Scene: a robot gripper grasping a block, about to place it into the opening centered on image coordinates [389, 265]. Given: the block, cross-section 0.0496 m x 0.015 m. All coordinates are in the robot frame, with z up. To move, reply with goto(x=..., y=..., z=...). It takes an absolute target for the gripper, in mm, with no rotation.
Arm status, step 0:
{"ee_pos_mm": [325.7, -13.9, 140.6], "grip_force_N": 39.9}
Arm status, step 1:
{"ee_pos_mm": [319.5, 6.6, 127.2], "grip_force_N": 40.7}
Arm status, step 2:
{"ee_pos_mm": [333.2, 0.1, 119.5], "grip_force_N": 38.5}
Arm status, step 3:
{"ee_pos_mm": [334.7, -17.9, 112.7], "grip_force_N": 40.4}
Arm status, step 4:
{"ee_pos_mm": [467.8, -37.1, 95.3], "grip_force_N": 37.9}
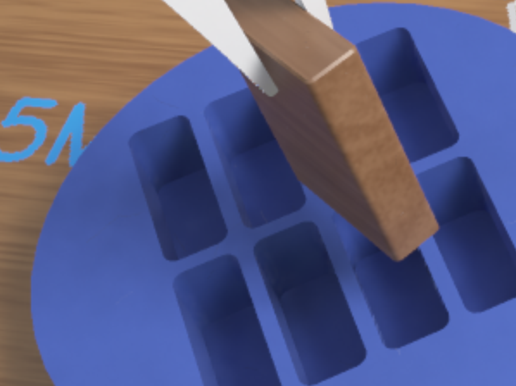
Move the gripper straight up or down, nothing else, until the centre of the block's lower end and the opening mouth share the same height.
goto(x=467.8, y=-37.1, z=77.2)
